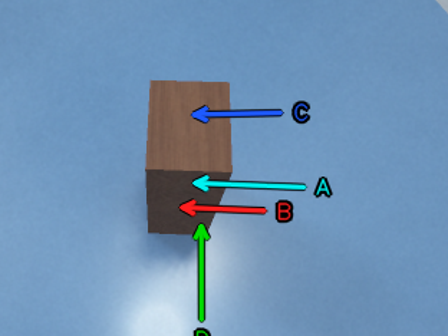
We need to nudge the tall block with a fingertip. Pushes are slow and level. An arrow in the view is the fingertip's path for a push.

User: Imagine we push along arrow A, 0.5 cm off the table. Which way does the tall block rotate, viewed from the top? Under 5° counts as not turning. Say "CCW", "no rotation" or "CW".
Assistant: CCW
